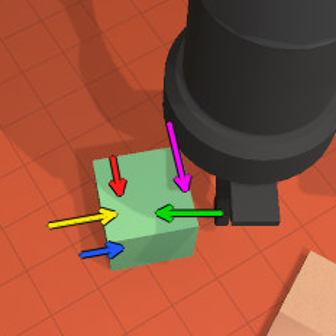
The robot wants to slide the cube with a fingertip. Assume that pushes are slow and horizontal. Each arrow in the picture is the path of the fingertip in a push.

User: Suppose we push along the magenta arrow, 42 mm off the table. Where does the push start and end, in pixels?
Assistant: From [169, 124] to [185, 189]

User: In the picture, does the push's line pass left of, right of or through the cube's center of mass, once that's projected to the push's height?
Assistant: Right of it

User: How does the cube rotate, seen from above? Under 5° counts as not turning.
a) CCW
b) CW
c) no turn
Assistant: b
